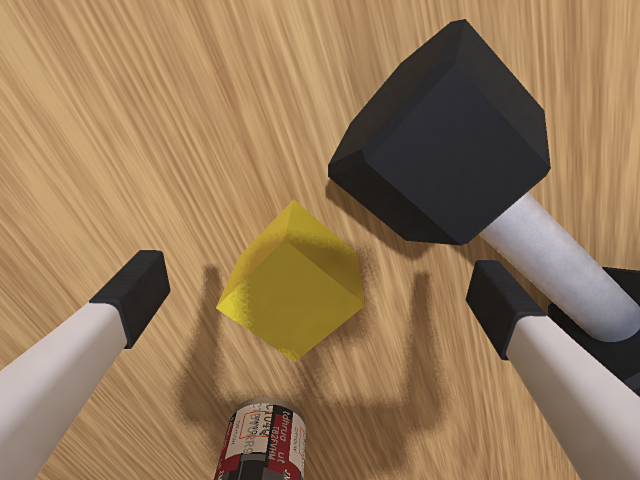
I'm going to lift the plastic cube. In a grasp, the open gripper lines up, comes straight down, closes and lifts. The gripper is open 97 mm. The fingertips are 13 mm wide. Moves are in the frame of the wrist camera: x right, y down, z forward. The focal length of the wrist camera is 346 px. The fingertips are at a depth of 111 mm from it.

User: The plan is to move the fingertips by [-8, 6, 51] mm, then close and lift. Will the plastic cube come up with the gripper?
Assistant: Yes
